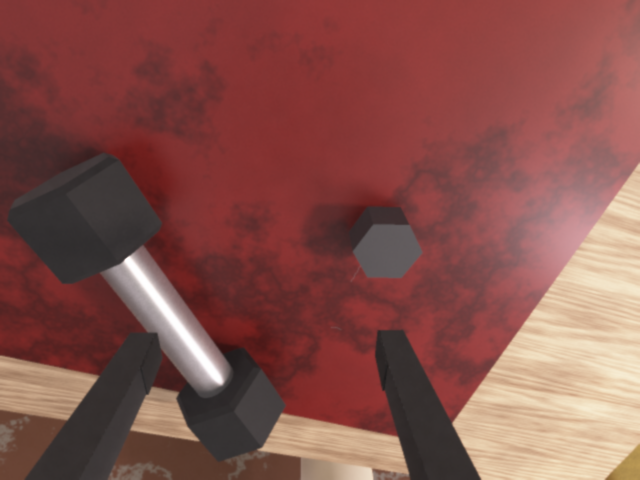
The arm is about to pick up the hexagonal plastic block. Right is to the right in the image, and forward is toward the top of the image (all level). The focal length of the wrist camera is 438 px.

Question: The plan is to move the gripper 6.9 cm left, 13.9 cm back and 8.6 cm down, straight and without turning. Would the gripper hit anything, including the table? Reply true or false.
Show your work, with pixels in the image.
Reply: Path of the gripper's tip: (269, 344) to (182, 418)
Height above the table: 10.6 cm to 2.0 cm
After 13.4 cm, a finger hits the dumbbell at (257, 413).
Answer: true
